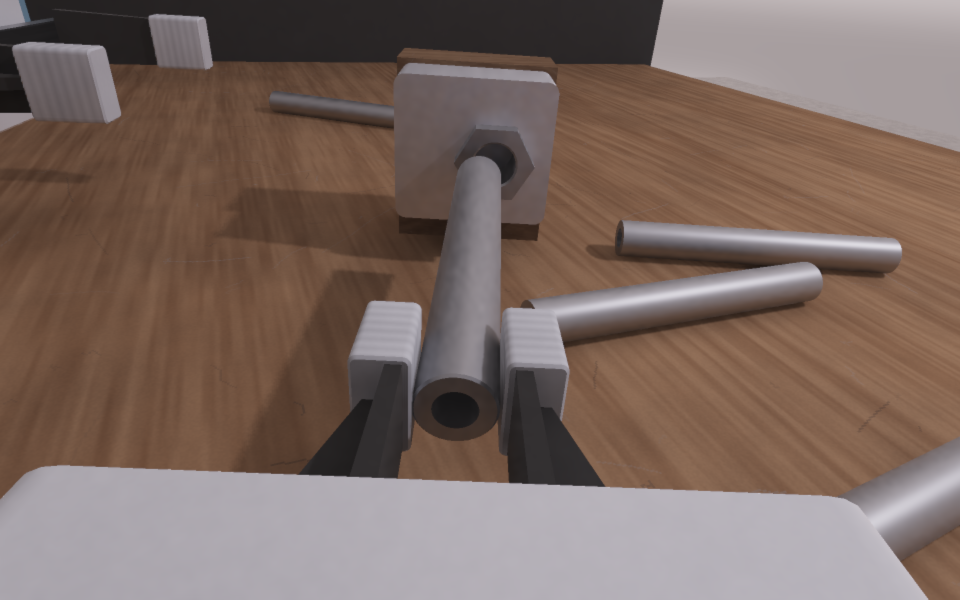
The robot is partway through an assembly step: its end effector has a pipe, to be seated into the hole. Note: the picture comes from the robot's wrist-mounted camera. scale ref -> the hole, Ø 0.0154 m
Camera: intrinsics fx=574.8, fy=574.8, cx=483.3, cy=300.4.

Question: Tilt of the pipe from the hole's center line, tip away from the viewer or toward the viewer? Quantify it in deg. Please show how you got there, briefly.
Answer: Tip at [479, 177]
50 mm back along its center line: [472, 240]
If it were straight, that would be at [479, 238]
The difference has a component of 2.7 px away from the viewer
At about 3.42 px/mm, that's 2.7 / 3.42 = 0.8 mm
Its rear end leans asin(0.8 / 50) = 1° that way, so its tip points toward the viewer
Answer: Toward, 1°
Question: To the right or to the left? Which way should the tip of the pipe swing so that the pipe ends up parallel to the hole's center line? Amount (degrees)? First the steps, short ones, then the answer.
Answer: Tip at [479, 177]
50 mm back along its center line: [472, 240]
If it were straight, that would be at [479, 238]
The difference has a component of 6.6 px to the left
At about 3.73 px/mm, that's 6.6 / 3.73 = 1.8 mm
Its rear end leans asin(1.8 / 50) = 2° that way, so its tip points to the right
Answer: Left, 2°
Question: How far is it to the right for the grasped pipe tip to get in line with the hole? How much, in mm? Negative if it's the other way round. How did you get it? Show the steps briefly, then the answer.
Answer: Tip at [479, 177], hole at [494, 165]
Gap along the axis ≈ 12.2 mm
Pushed straight in, it lands at [479, 167]
Its miss has a component of 15.4 px to the left
Scale that way ≈ 2.77 px/mm
Offset = 15.4 / 2.77 = 5.6 mm
Answer: 5.6
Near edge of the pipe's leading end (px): [478, 156]
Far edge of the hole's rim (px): [495, 186]
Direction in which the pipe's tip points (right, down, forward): [0.03, -0.52, 0.85]
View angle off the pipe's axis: 19°
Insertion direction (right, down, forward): [-0.01, -0.51, 0.86]
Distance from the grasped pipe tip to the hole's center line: 5.5 mm
